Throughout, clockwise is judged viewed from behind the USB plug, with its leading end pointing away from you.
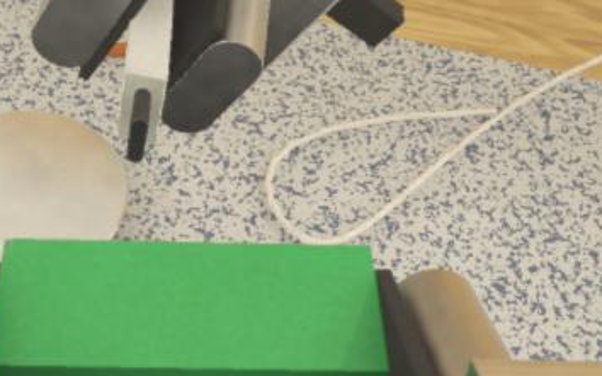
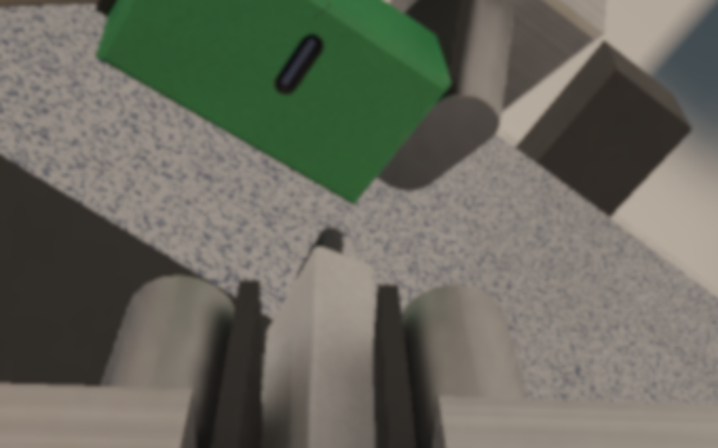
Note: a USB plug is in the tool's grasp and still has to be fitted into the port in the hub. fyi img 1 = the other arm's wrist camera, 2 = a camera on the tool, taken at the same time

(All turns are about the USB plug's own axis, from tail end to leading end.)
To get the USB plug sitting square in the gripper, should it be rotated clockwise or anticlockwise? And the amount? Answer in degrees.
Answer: 23° anticlockwise
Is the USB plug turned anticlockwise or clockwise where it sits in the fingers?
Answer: Clockwise
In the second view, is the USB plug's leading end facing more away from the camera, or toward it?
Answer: Away
